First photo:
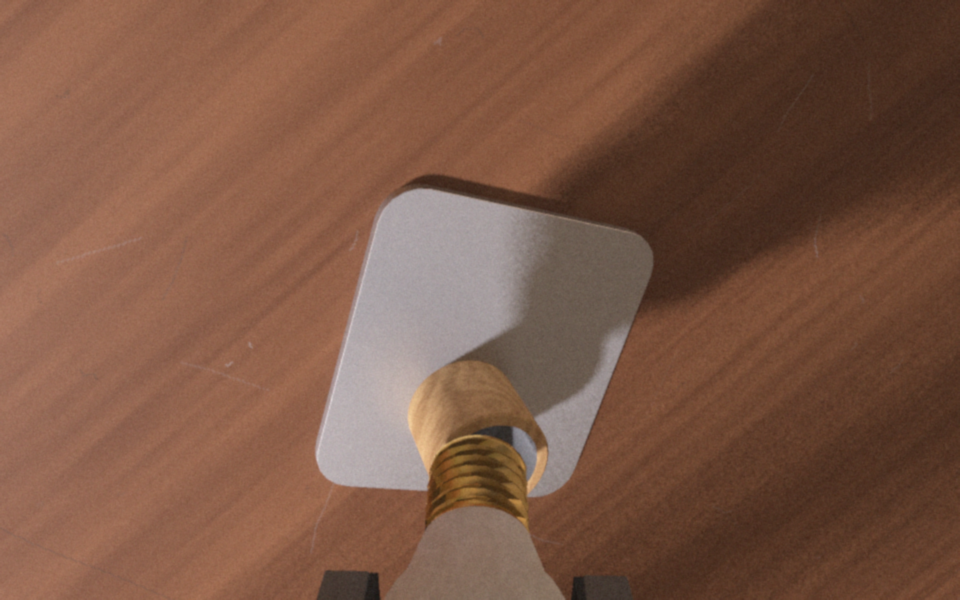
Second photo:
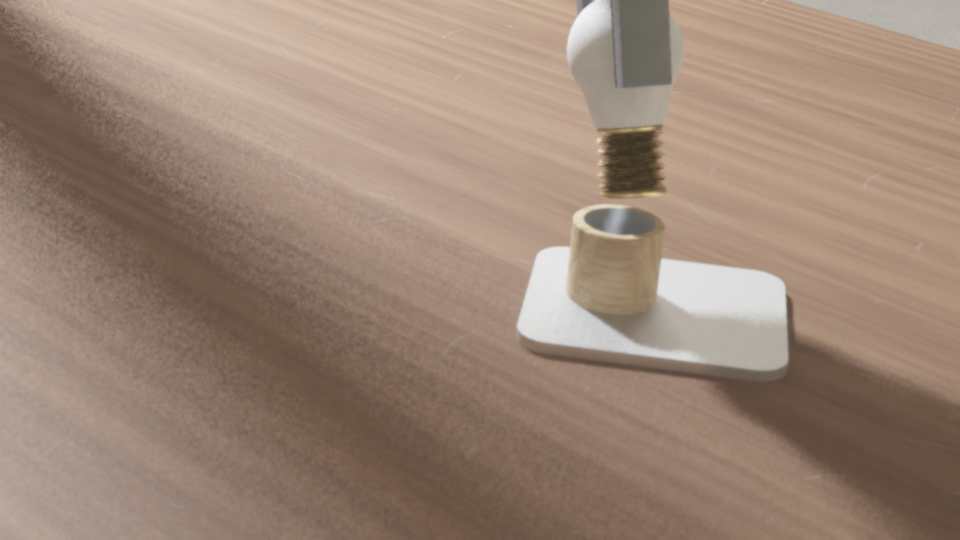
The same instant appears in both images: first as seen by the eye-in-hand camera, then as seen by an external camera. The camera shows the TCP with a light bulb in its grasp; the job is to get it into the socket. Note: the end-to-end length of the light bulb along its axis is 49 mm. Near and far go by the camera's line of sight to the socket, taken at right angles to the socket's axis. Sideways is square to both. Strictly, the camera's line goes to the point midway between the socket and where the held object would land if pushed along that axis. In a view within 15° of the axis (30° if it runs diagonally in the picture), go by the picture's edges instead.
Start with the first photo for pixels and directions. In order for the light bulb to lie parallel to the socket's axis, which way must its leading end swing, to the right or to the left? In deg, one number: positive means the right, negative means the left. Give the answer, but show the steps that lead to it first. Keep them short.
Leading end at x=477, y=469
20 mm back along its center line: x=476, y=561
If it were straight, that would be at x=517, y=548
The difference has a component of 42.6 px to the left
At about 6.65 px/mm, that's 42.6 / 6.65 = 6.4 mm
Its tail end leans asin(6.4 / 20) = 19° that way, so its leading end points to the right
So: -19
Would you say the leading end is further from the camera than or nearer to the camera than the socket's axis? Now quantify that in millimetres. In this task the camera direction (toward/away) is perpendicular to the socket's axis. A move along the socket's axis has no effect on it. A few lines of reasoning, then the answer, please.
The first photo: leading end at x=477, y=469, socket at x=491, y=466
The second photo: leading end at x=633, y=195, socket at x=619, y=221
Let g be the gap along the axis, d the offset away from the first photo's camera, and s the offset to the right in the first photo
s ≈ -2.5 mm
In the first photo it looks -0.7 mm out along the axis: 0.66 g + 0.75 d + 0.01 s = -0.7
In the second photo it looks 6.7 mm out along the axis: 0.93 g - 0.23 d - 0.29 s = 6.7
Solving: g = 5.1 mm, d = -5.4 mm
So: 5.4 mm nearer
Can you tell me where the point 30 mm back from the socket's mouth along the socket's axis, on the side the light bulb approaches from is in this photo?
x=554, y=584
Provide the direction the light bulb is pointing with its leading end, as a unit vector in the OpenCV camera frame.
[0.01, -0.51, 0.86]
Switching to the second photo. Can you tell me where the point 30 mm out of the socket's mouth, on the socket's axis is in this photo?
x=633, y=104
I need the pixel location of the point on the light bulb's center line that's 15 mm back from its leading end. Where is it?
x=629, y=133
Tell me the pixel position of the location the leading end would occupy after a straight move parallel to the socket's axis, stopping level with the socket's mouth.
x=631, y=214
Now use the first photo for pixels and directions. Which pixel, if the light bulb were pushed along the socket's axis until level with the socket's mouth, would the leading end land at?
x=469, y=452
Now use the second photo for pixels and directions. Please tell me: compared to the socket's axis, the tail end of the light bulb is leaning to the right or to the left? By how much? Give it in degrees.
10 degrees left
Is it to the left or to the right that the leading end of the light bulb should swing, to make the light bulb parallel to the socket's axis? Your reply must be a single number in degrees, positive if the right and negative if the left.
-10
